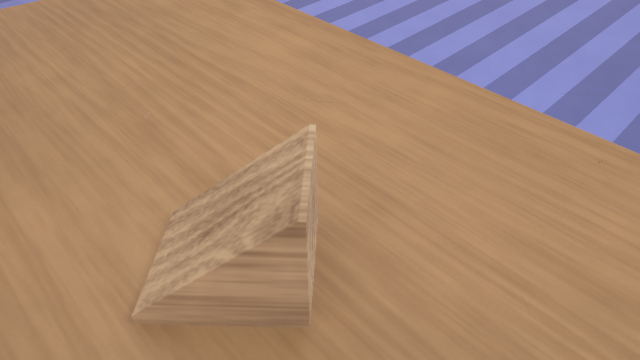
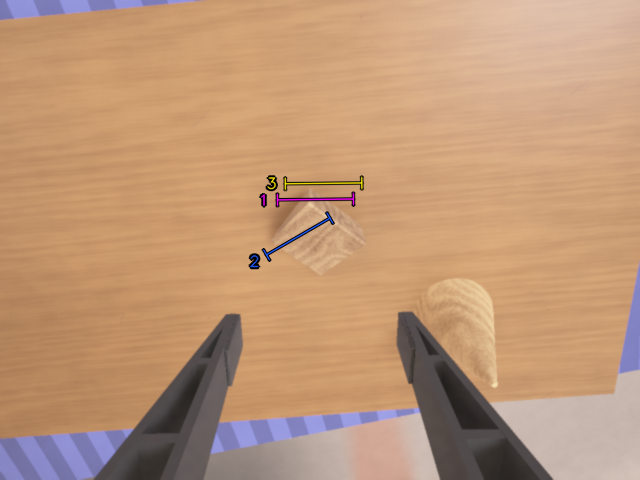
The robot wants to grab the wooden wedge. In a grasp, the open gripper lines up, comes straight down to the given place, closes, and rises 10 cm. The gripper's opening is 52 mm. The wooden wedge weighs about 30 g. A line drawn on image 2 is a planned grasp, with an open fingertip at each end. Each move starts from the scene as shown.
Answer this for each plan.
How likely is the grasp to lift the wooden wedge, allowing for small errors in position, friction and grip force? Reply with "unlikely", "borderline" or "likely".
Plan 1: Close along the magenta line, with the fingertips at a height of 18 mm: unlikely
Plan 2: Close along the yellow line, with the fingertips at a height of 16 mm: unlikely
